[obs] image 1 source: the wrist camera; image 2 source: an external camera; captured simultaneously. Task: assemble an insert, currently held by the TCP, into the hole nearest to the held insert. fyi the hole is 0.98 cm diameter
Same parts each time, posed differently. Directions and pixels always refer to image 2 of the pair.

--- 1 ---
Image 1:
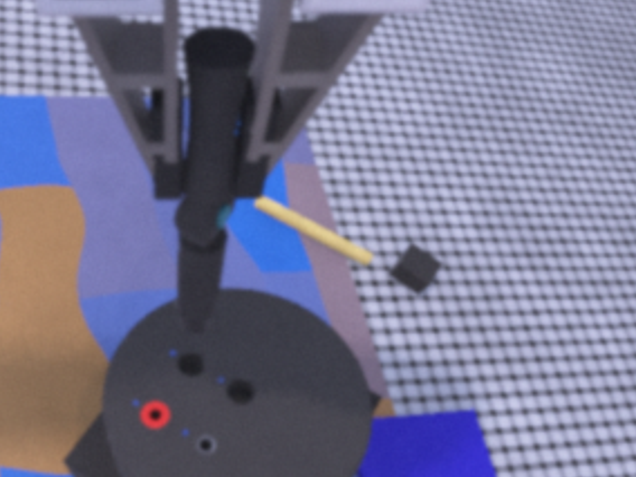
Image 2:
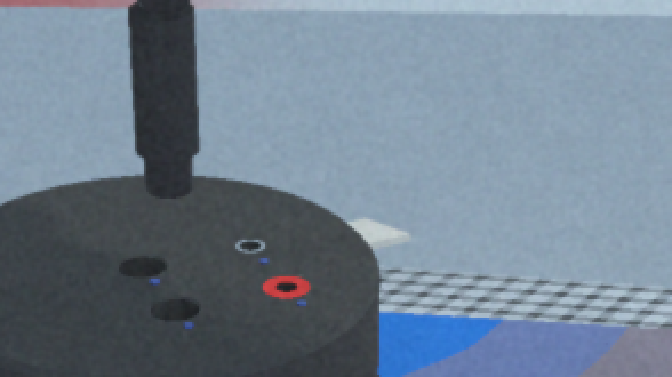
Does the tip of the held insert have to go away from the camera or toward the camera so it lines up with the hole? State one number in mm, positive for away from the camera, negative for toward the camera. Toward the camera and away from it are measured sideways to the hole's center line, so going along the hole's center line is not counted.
0

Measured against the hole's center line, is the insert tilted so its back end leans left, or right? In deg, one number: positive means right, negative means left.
0
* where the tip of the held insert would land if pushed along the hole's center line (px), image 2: (174, 308)

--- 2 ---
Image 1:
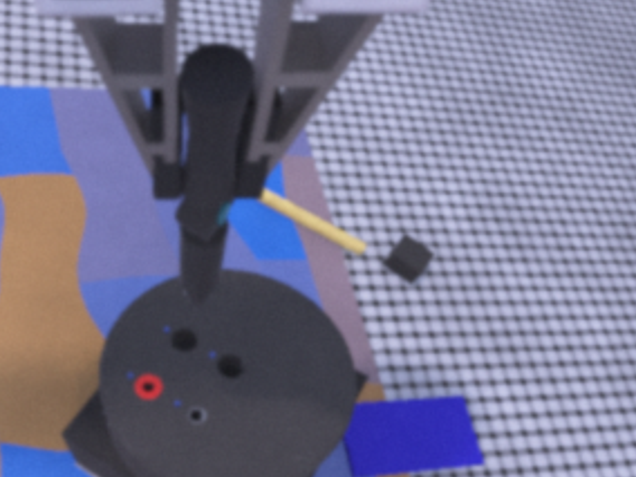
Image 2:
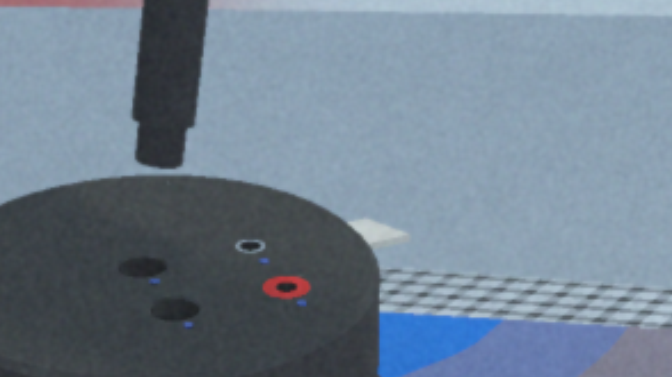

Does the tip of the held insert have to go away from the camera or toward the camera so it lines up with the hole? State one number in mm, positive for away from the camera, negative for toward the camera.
-3

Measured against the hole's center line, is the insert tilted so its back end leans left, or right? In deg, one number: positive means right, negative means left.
9
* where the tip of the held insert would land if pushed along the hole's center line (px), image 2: (165, 300)
